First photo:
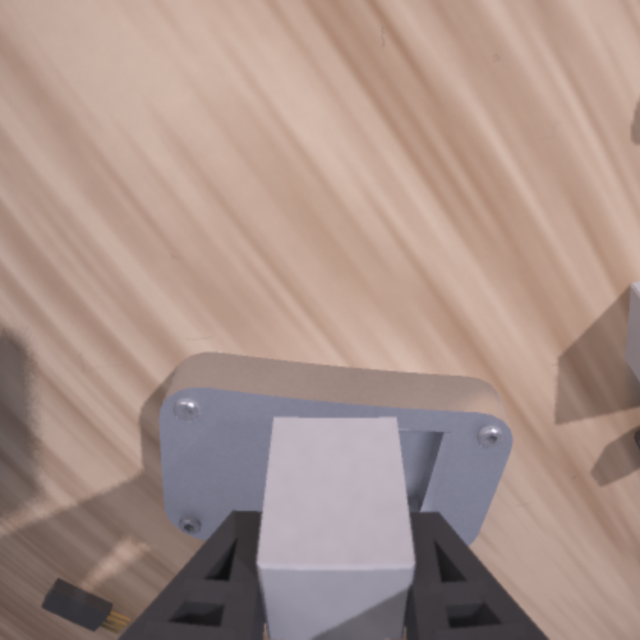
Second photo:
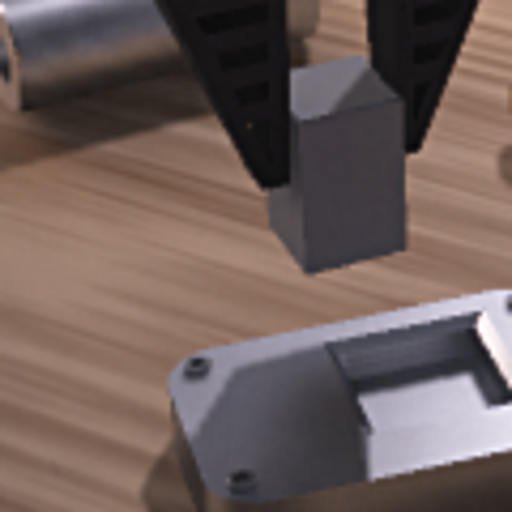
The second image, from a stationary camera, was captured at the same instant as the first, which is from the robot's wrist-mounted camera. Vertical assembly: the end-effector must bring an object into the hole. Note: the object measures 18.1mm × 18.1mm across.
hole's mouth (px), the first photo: (371, 479)
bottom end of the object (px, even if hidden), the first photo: (335, 459)
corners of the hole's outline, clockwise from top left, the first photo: (315, 429), (445, 439), (420, 521), (303, 514)
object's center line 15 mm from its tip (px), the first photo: (335, 531)
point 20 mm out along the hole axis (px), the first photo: (375, 559)
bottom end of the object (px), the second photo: (337, 239)
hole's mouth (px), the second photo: (427, 370)
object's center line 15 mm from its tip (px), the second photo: (333, 159)
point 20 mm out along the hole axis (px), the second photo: (422, 262)
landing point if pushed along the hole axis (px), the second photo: (342, 319)
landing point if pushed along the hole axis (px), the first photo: (335, 399)
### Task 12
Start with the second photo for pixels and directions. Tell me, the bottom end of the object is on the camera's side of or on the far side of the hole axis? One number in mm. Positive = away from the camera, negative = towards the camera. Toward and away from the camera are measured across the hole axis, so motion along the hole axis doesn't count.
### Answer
16.9
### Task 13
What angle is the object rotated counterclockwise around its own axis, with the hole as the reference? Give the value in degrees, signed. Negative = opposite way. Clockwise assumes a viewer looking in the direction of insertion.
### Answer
7
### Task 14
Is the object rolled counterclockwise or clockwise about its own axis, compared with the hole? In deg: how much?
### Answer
7 degrees counterclockwise
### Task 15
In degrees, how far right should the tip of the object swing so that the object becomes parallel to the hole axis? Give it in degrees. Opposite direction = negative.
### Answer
0
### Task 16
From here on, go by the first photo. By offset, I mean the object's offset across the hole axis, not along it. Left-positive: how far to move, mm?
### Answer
-6.2 mm
